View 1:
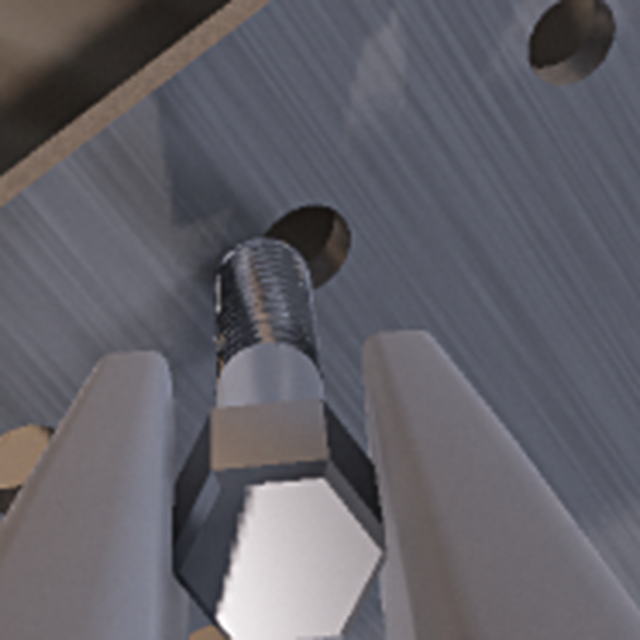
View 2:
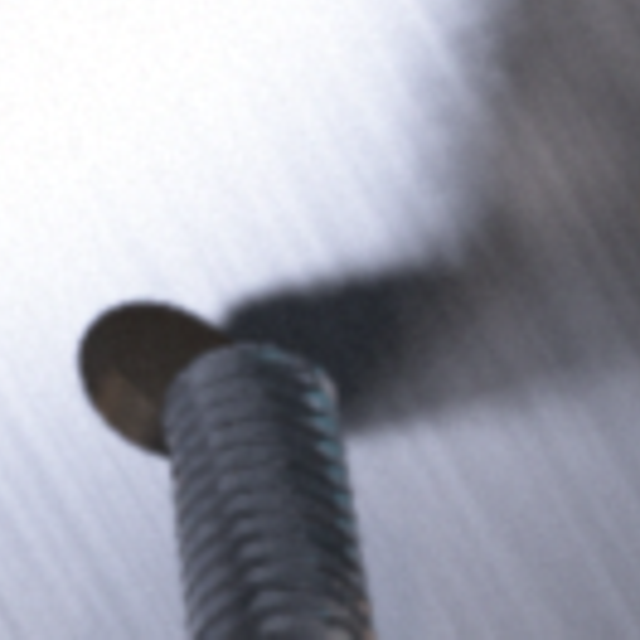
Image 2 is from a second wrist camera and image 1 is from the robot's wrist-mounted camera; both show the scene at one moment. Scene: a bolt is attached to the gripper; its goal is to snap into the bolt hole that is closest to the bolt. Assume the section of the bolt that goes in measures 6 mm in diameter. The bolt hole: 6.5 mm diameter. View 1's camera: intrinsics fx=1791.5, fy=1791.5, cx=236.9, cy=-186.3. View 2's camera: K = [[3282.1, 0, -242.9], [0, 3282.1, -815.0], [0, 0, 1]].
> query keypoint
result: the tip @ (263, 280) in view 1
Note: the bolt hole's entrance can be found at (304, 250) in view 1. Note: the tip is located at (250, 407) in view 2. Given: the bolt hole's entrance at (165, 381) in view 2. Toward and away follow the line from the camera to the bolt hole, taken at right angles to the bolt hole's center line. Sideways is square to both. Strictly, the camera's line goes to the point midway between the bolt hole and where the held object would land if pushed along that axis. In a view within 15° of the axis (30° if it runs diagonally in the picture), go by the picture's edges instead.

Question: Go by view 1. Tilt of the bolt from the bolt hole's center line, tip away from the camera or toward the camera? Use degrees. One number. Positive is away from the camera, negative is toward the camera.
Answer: 18
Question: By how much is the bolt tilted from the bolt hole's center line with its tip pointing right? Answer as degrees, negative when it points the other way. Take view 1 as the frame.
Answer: 13
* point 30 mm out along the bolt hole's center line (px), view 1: (552, 584)
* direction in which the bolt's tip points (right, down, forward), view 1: [-0.02, -0.21, 0.98]
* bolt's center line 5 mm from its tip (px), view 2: (266, 526)
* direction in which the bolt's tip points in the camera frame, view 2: [0.03, -0.43, 0.90]
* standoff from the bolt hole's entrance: 1.2 mm
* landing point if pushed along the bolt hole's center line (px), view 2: (259, 385)
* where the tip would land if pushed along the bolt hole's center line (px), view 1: (255, 270)
